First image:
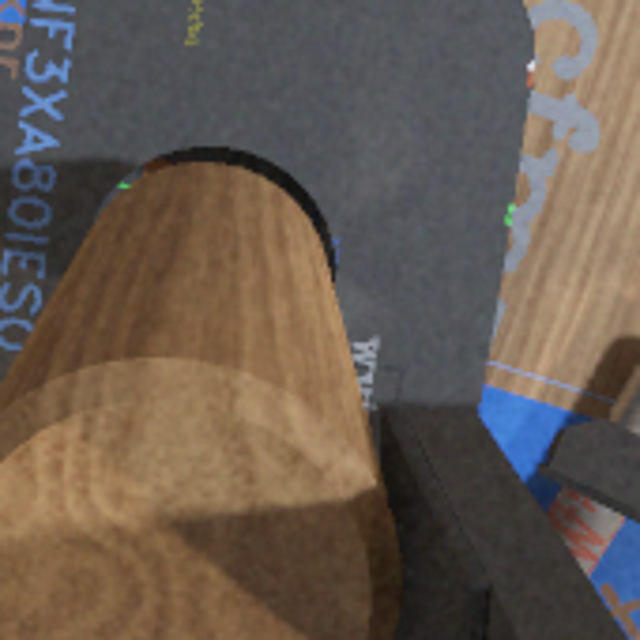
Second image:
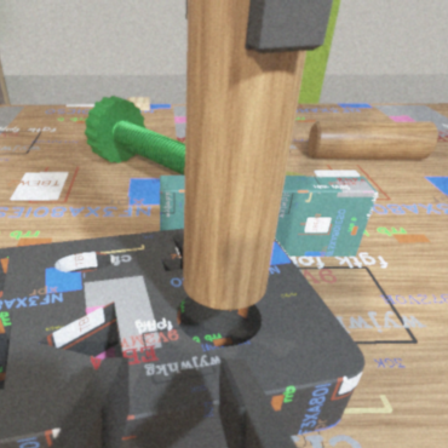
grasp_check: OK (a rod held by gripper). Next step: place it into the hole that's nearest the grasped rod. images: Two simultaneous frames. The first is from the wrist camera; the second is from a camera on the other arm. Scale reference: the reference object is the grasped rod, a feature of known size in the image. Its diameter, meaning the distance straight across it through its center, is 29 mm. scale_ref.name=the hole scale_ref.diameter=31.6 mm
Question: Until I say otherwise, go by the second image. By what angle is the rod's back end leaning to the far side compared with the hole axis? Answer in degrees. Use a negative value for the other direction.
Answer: 1
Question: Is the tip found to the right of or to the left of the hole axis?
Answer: right
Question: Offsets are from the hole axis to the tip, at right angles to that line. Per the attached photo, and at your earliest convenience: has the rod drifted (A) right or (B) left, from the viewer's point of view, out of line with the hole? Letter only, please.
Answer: A
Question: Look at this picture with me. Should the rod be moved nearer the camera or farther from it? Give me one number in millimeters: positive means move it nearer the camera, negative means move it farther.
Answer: +1.1 mm
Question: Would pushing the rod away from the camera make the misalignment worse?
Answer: Yes
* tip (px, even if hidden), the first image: (203, 283)
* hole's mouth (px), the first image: (208, 272)
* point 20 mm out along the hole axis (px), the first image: (209, 307)
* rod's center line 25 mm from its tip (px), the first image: (196, 333)
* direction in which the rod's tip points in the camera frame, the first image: [0.06, -0.12, 0.99]
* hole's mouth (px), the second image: (218, 315)
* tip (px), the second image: (223, 287)
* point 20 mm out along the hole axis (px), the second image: (223, 272)
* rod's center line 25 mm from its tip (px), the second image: (229, 224)
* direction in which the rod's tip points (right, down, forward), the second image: [0.01, 0.79, 0.61]
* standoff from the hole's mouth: 12.6 mm
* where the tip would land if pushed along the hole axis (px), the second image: (220, 313)
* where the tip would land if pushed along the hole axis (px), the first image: (203, 263)
